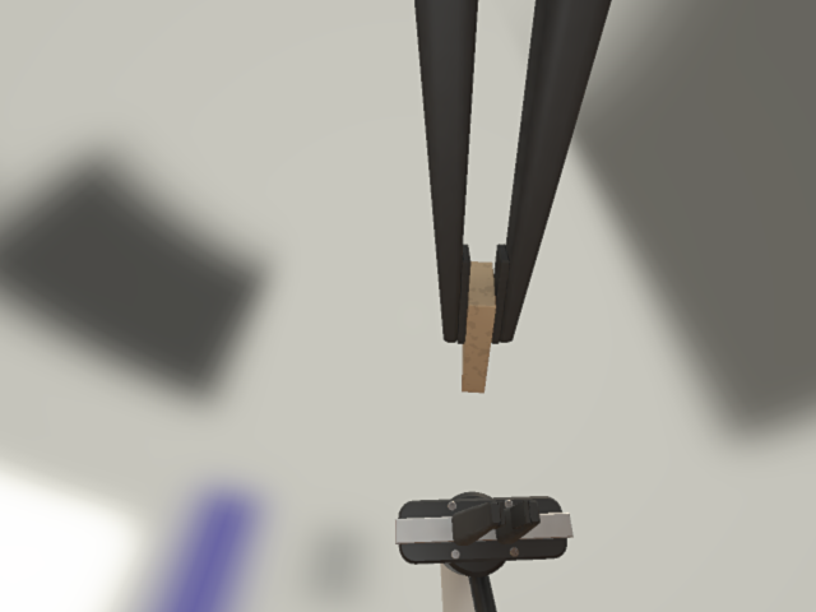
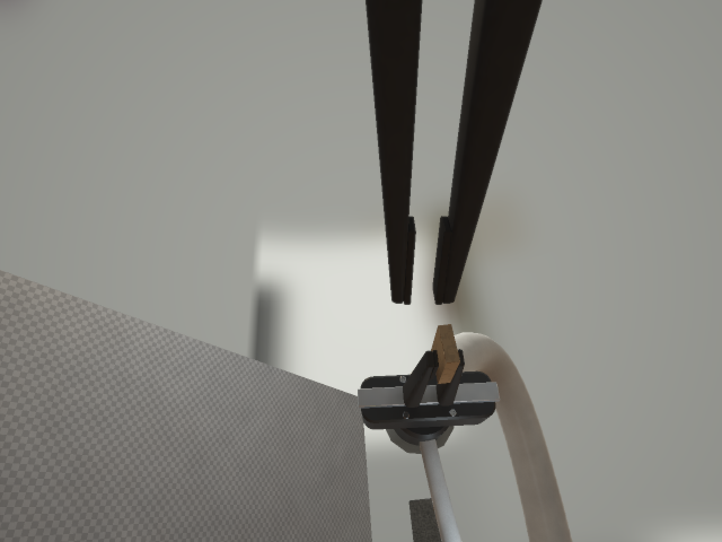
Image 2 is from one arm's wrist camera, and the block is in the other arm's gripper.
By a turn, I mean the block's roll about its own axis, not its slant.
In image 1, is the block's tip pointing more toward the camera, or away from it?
Away
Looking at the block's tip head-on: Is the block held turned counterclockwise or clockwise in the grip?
Counterclockwise
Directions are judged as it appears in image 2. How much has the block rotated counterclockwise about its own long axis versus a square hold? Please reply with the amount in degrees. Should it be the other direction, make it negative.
4
